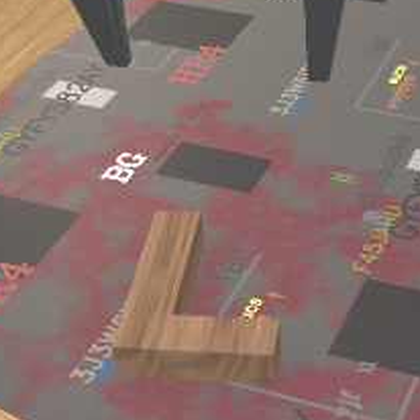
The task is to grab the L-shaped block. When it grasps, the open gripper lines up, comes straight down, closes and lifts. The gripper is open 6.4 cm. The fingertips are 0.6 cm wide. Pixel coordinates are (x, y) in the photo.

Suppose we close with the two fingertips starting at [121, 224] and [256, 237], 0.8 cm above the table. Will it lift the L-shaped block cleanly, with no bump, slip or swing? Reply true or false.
true
